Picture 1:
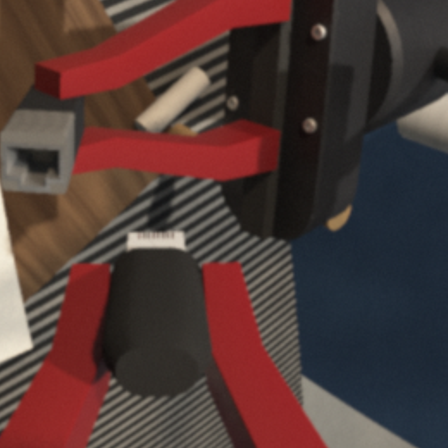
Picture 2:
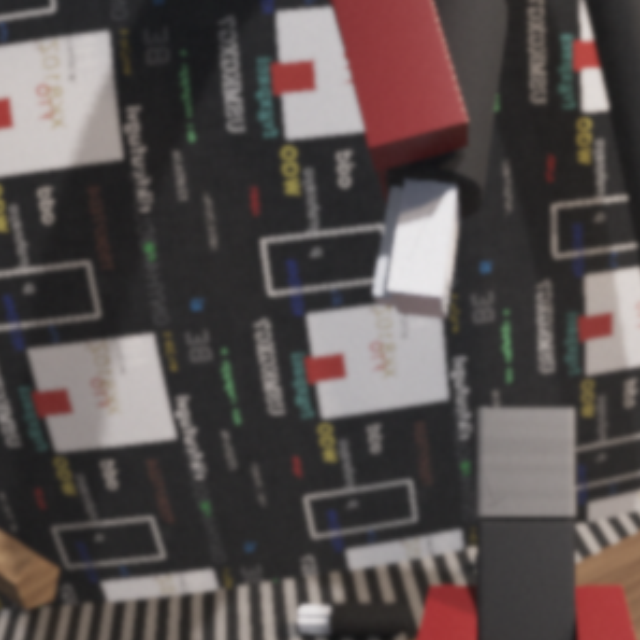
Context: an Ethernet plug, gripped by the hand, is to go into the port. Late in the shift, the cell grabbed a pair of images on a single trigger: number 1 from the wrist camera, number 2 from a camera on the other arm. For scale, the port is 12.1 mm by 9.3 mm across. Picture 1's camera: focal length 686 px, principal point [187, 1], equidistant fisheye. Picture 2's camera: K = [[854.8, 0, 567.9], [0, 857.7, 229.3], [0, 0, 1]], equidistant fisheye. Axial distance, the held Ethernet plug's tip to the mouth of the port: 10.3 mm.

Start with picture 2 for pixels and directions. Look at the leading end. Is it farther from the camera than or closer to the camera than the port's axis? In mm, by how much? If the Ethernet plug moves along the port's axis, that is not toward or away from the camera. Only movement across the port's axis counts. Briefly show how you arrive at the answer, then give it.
Picture 2: leading end at [417, 306], port at [525, 414]
Picture 1: leading end at [156, 245], port at [33, 163]
Let g be the gap along the axis, d the offset away from picture 2's camera, and s the offset to the right in picture 2
s ≈ -15.4 mm
In picture 2 it looks 13.5 mm out along the axis: 0.99 g - 0.12 d - 0.01 s = 13.5
In picture 1 it looks 31.2 mm across the axis (right is positive): -0.9 d - 0.45 s = 31.2
Solving: g = 10.2 mm, d = -27.0 mm
=> closer, 27.0 mm

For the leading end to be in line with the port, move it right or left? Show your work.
Leading end at [417, 306], port at [525, 414]
Gap along the axis ≈ 10.3 mm
Pushed straight in, it lands at [414, 386]
Its miss has a component of 110.0 px left
Scale that way ≈ 7.13 px/mm
Offset = 110.0 / 7.13 = 15.4 mm
=> right

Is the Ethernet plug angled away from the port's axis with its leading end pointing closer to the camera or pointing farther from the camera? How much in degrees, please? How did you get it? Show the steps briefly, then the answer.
Leading end at [417, 306]
30 mm back along its center line: [449, 97]
If it were straight, that would be at [429, 95]
The difference has a component of 0.1 px farther from the camera
At about 3.36 px/mm, that's 0.1 / 3.36 = 0.0 mm
Its tail end leans asin(0.0 / 30) = 0° that way
=> 0°

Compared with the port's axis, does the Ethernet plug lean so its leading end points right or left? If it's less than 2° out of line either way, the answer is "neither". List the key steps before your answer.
Leading end at [417, 306]
30 mm back along its center line: [449, 97]
If it were straight, that would be at [429, 95]
The difference has a component of 20.5 px right
At about 7.13 px/mm, that's 20.5 / 7.13 = 2.9 mm
Its tail end leans asin(2.9 / 30) = 6° that way, so its leading end points left
=> left
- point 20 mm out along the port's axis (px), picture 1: [16, 200]
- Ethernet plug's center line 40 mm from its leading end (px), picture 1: [156, 339]
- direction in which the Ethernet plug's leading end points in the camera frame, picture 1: [-0.04, -0.05, 1.00]
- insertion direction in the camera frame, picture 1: [-0.05, -0.14, 0.99]
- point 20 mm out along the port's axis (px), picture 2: [526, 290]
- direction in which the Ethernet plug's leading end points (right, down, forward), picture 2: [-0.09, 0.94, -0.34]
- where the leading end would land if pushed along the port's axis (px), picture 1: [155, 224]

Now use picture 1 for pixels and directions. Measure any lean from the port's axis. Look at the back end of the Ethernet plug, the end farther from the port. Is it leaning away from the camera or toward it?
Toward it
